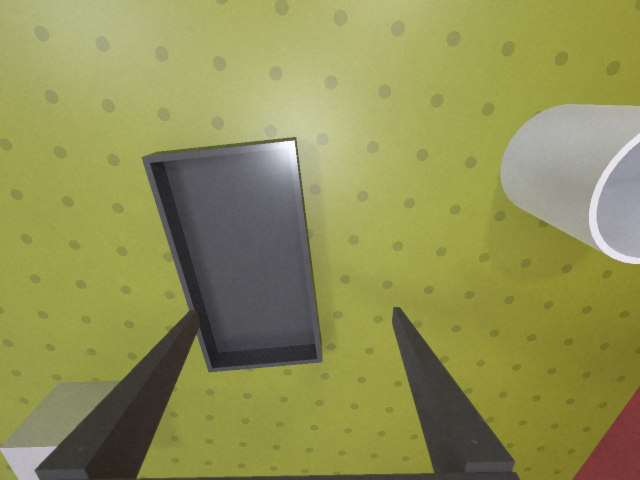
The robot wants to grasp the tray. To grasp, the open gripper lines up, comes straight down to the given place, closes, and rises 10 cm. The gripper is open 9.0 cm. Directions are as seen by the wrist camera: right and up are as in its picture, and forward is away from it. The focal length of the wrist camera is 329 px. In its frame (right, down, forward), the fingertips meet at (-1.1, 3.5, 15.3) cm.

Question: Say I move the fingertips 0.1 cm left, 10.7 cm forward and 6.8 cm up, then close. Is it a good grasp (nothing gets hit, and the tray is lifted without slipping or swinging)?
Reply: No.

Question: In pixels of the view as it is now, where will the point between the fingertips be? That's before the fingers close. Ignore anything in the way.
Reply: (304, 198)
